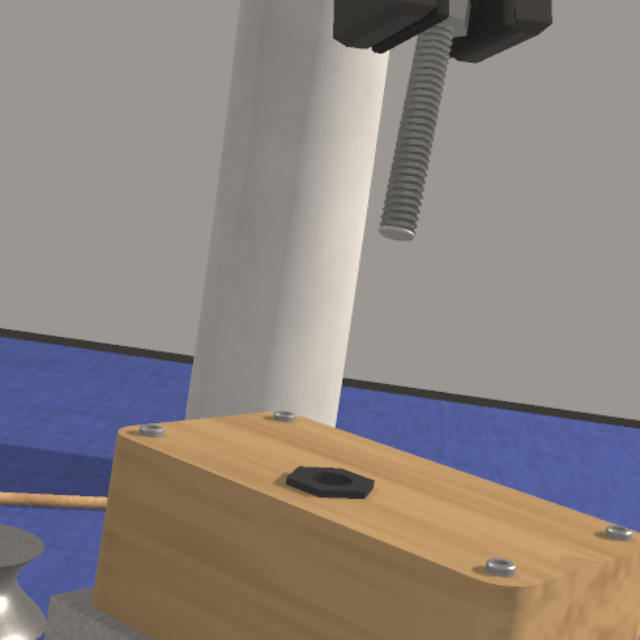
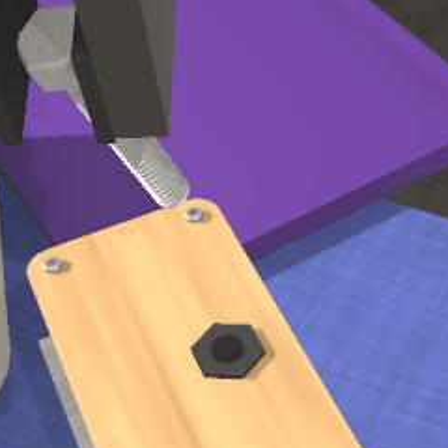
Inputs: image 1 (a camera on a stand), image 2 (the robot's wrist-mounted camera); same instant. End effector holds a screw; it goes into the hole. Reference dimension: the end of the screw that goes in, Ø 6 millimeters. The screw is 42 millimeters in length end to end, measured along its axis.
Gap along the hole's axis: 38.5 mm
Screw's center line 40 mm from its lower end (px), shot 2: (57, 44)
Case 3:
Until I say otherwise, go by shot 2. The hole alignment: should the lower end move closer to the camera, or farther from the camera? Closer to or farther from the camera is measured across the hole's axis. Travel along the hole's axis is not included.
Closer
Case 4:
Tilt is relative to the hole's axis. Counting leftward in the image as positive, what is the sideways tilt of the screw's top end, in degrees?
15°
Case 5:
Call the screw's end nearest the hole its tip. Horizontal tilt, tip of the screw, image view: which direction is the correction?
Left
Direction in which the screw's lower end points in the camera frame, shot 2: [0.25, 0.35, 0.90]
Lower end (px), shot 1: (396, 235)
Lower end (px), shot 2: (173, 192)
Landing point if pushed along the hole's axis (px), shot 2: (206, 344)
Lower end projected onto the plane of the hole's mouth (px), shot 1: (359, 481)
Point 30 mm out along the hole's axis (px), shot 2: (205, 234)
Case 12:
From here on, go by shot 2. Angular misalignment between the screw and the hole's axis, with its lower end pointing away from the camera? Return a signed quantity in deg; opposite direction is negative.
16
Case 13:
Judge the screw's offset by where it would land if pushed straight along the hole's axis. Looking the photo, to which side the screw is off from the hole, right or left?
Left
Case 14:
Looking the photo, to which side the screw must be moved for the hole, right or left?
Right
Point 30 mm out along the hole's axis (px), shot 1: (360, 286)
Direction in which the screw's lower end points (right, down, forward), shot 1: [-0.16, 0.92, -0.36]
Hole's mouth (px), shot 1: (331, 478)
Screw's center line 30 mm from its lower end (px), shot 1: (430, 61)
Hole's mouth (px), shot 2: (227, 348)
